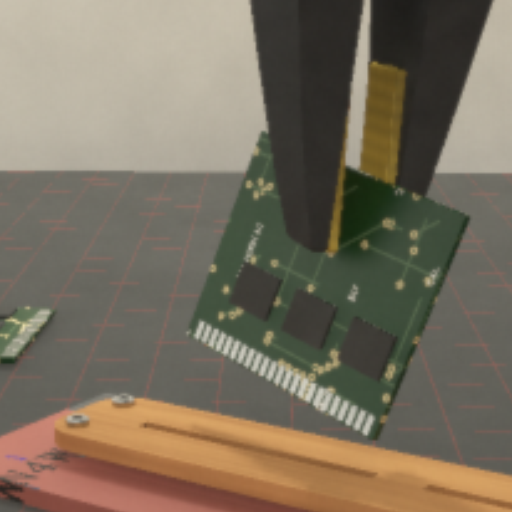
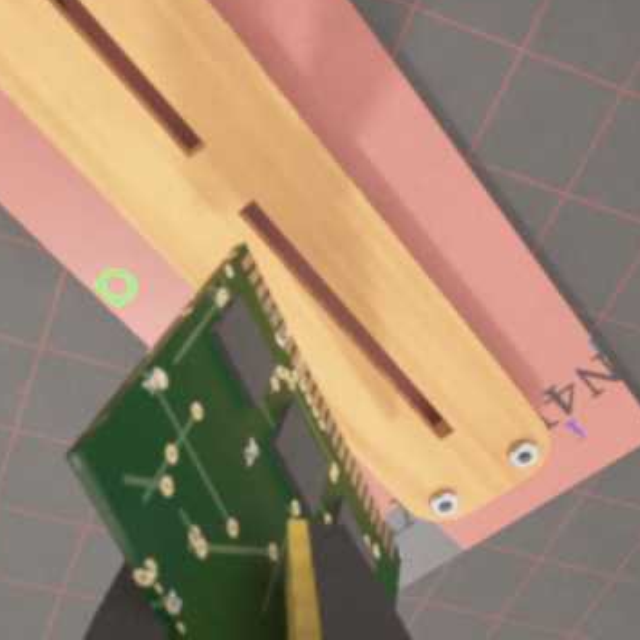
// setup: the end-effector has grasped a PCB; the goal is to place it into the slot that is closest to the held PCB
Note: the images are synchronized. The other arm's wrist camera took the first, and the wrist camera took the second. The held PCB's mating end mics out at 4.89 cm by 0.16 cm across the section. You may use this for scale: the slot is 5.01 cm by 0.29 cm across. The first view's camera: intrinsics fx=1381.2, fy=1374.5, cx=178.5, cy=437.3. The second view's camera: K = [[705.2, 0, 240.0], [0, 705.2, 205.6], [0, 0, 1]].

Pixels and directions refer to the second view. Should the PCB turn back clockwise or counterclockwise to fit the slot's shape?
counterclockwise
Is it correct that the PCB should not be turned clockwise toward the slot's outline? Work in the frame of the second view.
Yes
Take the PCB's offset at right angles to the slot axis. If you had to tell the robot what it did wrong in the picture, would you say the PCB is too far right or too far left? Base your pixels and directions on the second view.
I'd say it's too far left.
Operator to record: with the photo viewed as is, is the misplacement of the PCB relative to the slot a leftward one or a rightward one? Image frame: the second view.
Leftward
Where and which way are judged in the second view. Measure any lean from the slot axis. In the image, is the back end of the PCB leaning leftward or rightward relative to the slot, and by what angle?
Leftward, 18°
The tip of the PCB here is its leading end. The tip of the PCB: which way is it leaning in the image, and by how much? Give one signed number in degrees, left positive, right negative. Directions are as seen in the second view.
-18°
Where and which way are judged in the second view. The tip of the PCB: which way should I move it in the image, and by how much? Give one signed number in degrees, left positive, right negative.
18°
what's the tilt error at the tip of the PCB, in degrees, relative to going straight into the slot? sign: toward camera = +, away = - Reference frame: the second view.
-9°
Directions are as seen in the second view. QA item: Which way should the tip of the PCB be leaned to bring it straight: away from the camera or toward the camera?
The tip should be leaned 9° toward the camera.
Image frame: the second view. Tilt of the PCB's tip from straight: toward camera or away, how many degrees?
Away, 9°
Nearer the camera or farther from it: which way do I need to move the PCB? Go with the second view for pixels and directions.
Nearer the camera.
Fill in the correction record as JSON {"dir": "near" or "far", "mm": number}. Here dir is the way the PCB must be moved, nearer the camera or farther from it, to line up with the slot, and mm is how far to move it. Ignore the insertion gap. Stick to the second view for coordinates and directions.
{"dir": "near", "mm": 2.7}
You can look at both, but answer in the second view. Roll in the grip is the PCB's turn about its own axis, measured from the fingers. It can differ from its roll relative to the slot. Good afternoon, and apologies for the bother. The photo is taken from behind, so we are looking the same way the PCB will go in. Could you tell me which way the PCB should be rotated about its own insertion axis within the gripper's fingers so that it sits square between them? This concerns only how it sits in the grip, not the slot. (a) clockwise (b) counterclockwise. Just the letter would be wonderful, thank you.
a
